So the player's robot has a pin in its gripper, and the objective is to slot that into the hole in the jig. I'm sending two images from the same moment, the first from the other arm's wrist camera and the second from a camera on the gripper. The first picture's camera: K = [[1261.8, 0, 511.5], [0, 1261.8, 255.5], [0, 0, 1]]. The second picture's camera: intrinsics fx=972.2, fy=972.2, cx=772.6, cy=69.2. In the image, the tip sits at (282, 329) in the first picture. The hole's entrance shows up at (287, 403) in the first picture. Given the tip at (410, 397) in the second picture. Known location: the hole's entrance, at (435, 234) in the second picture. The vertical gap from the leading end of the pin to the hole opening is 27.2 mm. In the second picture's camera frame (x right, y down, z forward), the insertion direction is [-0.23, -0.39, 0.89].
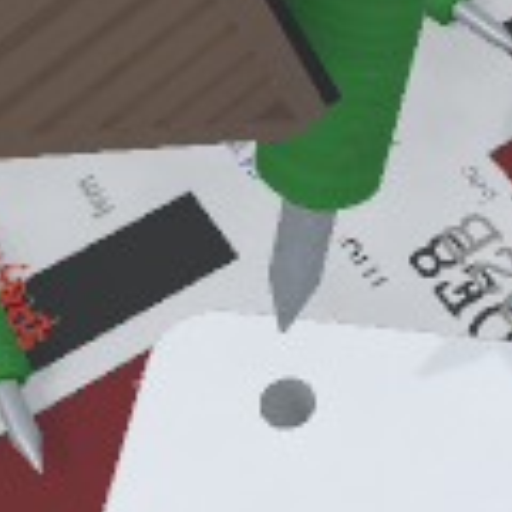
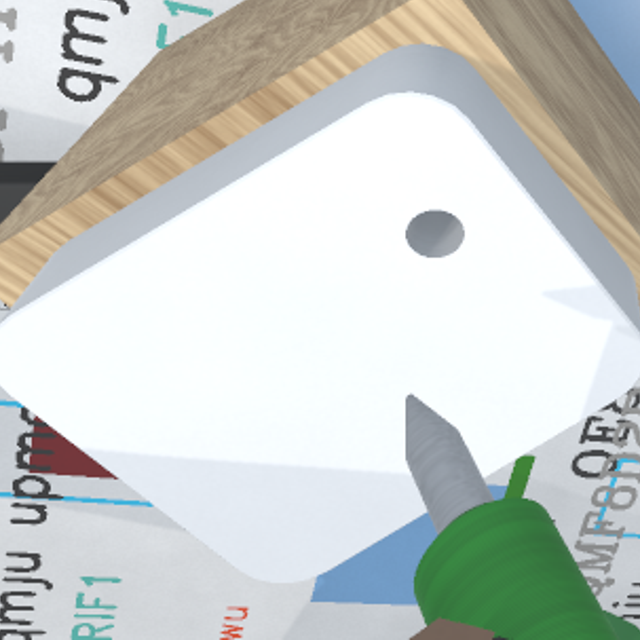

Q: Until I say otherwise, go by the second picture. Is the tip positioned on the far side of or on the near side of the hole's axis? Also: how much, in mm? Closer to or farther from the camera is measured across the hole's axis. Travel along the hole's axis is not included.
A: 5 mm to the far side
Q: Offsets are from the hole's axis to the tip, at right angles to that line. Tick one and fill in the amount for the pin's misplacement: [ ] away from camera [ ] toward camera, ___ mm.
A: Away from camera, 5 mm
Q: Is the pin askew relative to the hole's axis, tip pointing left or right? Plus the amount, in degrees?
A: 21° left
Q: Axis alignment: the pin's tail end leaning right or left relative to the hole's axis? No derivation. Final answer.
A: right
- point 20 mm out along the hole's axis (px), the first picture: (268, 333)
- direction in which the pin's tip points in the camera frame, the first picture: [-0.27, 0.72, 0.64]
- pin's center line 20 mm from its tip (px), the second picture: (469, 522)
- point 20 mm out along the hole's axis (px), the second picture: (421, 325)
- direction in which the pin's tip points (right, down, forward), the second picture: [-0.57, -0.36, 0.74]
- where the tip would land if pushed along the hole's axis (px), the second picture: (431, 262)
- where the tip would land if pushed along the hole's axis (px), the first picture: (307, 426)
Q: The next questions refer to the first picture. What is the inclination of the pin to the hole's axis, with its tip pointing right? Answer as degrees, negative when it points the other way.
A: -18
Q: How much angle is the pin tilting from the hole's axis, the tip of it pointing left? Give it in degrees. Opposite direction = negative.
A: +18
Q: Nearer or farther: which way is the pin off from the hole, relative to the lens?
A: Nearer
